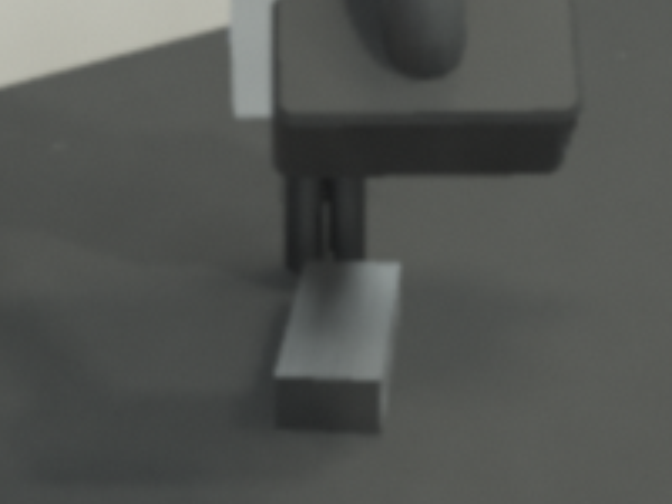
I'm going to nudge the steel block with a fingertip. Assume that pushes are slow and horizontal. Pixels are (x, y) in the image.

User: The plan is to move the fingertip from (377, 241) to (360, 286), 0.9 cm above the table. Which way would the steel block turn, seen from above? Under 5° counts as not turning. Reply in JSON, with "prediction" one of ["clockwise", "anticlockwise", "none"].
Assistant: {"prediction": "none"}
